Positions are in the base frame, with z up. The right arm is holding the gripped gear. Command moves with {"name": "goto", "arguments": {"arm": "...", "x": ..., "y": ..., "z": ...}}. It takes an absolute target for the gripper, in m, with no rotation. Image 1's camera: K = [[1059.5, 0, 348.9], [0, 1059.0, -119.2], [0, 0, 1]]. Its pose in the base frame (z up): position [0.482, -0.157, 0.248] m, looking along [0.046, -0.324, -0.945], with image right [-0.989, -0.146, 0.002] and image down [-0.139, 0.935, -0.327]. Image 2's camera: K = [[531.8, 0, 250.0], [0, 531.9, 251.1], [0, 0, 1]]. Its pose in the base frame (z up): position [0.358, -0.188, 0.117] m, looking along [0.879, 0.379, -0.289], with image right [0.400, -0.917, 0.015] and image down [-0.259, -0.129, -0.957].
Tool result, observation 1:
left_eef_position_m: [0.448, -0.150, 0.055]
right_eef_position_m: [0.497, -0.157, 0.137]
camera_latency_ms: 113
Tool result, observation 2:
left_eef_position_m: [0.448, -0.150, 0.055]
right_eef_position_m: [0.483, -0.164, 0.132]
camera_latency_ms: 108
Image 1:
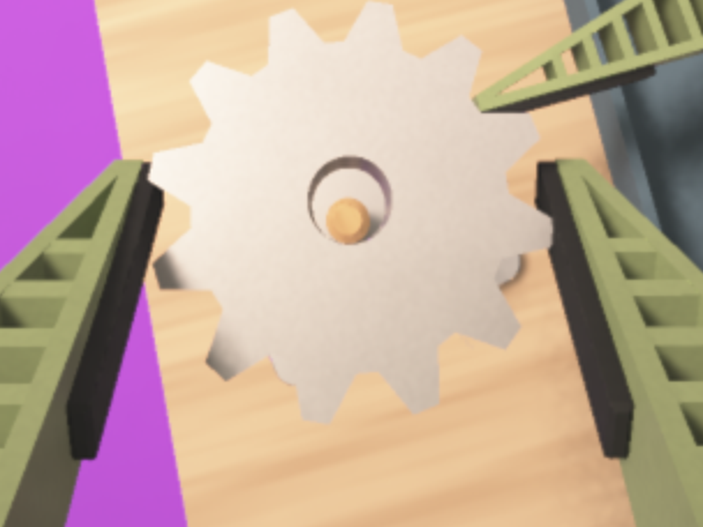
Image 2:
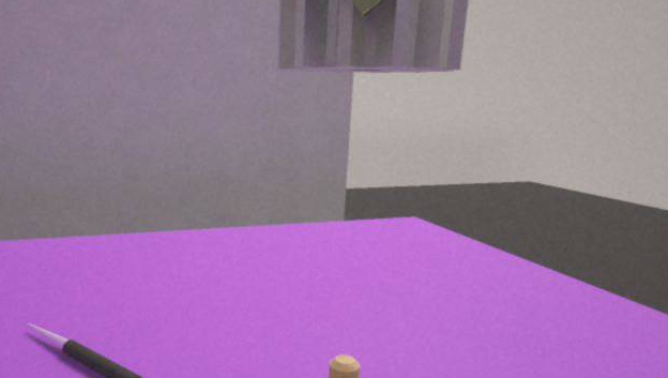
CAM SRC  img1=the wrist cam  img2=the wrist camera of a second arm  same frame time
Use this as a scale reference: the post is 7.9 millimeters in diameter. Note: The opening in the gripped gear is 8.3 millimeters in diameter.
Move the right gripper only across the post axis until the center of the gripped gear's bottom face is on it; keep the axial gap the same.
{"name": "goto", "arguments": {"arm": "right", "x": 0.483, "y": -0.164, "z": 0.132}}
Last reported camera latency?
108 ms
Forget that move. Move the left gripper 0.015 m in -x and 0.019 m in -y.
{"name": "goto", "arguments": {"arm": "left", "x": 0.433, "y": -0.169, "z": 0.055}}
